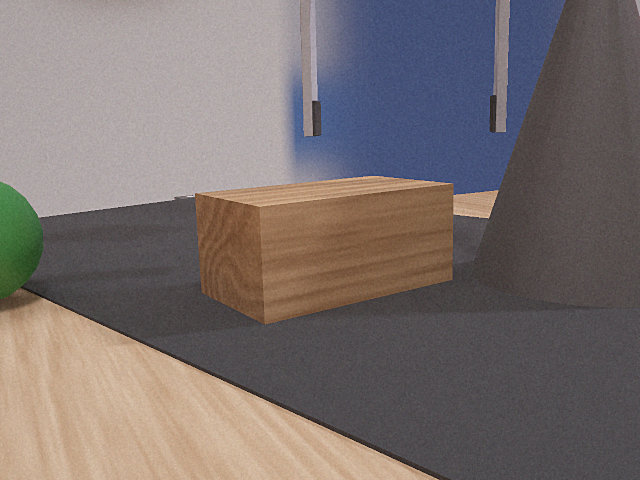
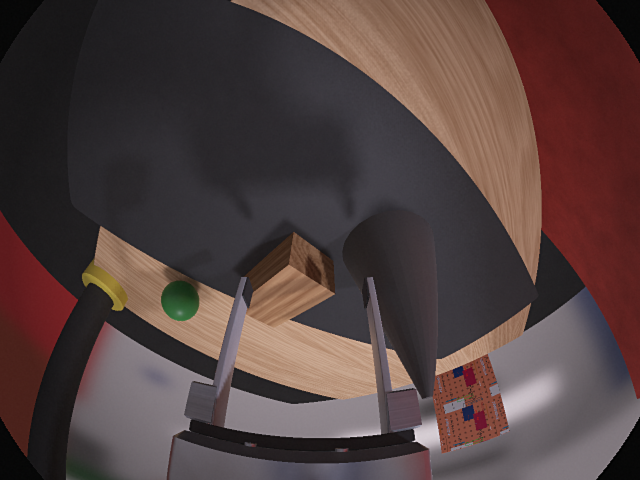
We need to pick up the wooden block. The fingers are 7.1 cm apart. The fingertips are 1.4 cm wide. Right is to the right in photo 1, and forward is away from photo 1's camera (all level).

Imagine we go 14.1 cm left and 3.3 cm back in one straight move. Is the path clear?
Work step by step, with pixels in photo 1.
Path of the gripper's tip: [402, 133] to [30, 146]
Height above the table: 5.4 cm to 5.4 cm
Nothing is in the way.
Answer: Yes
